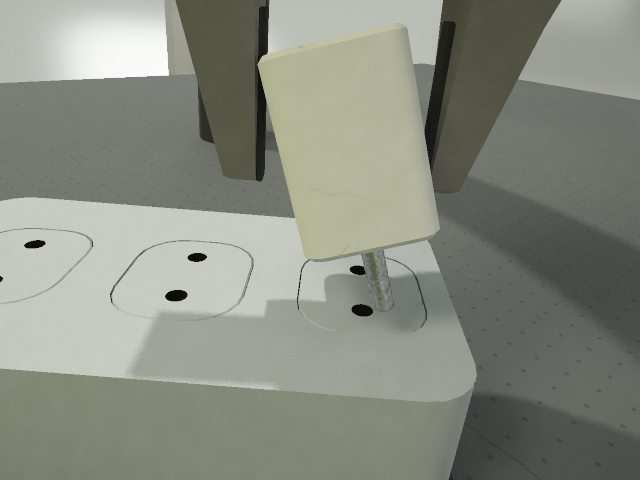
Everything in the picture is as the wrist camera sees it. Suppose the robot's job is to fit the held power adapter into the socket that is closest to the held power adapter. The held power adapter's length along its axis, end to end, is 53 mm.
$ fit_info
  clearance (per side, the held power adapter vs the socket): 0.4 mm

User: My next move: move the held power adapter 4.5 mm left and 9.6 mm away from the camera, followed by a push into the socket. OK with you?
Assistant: Not yet. Swing the held power adapter's tail end 18° right and 7° towards the camera, pivoting on its tip. Twist it 2° clockwise, as seen from its tail end. Then make that move, and slide it straight in.
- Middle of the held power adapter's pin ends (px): [379, 291]
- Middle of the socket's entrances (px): [360, 288]
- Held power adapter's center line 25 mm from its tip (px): [357, 184]
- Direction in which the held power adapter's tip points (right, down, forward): [0.22, 0.94, 0.28]
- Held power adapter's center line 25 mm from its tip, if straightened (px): [394, 186]
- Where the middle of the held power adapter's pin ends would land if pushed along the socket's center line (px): [376, 312]
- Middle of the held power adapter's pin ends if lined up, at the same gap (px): [363, 268]
